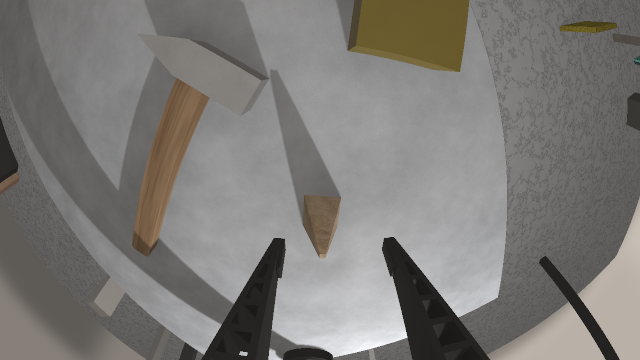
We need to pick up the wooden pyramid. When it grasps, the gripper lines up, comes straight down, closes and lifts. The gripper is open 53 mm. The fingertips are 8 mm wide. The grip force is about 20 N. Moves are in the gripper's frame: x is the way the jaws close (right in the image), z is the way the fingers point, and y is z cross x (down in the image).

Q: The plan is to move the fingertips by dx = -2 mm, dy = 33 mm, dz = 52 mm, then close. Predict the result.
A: It's held firmly, and lifts cleanly.

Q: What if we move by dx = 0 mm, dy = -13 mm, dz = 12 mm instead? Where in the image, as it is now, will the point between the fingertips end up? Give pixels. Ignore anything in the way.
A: [334, 213]

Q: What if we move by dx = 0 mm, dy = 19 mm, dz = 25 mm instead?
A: [331, 240]

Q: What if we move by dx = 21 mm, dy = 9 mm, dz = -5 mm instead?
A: [372, 261]

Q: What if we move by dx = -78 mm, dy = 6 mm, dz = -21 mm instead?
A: [187, 271]

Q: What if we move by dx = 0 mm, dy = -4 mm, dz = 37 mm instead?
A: [331, 202]

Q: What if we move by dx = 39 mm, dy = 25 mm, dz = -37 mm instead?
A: [411, 321]

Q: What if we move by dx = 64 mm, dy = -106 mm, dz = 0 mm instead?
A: [480, 47]

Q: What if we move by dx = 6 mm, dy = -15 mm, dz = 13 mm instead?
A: [345, 208]
